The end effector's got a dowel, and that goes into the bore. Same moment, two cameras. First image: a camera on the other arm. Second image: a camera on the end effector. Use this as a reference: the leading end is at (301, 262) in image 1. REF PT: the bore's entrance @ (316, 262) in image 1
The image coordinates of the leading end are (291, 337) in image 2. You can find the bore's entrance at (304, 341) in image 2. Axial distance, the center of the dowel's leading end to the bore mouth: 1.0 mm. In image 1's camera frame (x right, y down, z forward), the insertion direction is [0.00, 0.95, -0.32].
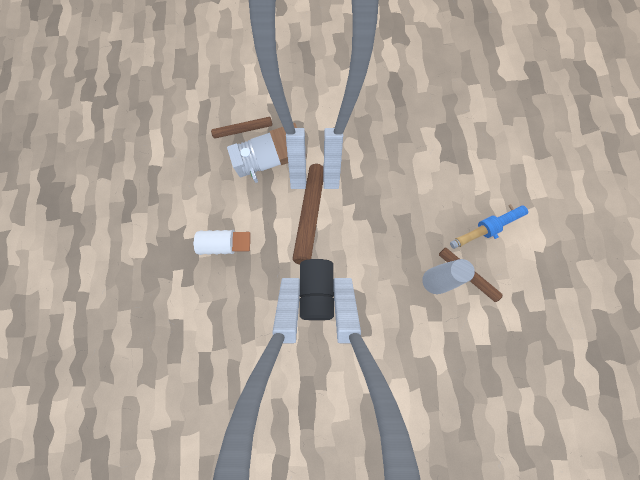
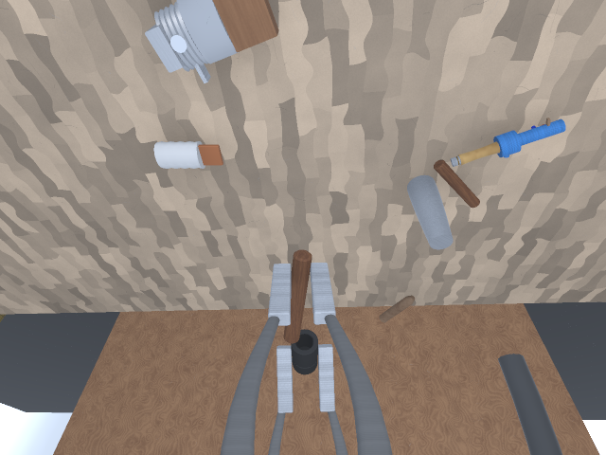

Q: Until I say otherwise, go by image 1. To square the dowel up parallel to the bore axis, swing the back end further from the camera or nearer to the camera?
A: Nearer

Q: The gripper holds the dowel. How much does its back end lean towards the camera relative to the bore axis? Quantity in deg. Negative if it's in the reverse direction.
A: -10.1

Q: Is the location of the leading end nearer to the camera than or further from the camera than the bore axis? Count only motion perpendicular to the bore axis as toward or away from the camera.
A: Further

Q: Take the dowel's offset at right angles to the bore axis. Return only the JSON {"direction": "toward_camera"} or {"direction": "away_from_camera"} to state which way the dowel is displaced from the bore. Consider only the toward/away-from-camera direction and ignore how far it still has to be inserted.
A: {"direction": "away_from_camera"}

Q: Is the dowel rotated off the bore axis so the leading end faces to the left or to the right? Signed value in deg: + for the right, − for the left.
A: -7.8

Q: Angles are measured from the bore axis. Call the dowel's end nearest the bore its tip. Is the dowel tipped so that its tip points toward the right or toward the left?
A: Its tip points toward the left.

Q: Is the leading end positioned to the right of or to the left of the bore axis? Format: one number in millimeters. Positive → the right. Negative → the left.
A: -8.2

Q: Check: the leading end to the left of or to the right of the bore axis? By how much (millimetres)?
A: 8.2 mm left
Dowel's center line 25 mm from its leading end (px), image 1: (308, 222)
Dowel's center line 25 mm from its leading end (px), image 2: (295, 309)
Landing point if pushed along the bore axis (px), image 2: (291, 338)
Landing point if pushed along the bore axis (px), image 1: (301, 263)
